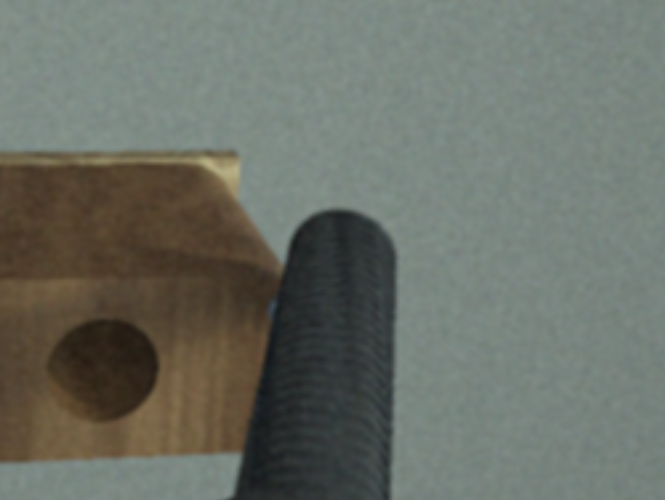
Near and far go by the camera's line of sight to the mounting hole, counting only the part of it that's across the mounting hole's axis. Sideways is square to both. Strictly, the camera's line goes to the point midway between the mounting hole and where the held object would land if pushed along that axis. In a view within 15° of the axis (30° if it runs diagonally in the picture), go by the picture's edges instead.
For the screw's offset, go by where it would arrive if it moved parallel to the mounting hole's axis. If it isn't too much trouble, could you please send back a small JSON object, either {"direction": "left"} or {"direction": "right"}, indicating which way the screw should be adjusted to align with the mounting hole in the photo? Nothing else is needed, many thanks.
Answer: {"direction": "left"}
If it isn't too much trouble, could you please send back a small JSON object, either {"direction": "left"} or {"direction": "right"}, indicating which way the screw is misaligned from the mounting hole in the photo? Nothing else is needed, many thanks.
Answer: {"direction": "right"}
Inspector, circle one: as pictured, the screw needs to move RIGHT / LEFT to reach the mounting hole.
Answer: Left
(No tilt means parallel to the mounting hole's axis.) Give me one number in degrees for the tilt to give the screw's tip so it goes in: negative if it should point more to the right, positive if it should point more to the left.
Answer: +21°
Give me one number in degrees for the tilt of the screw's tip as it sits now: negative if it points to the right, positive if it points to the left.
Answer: -21°
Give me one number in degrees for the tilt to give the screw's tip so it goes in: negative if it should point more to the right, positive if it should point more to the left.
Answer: +21°
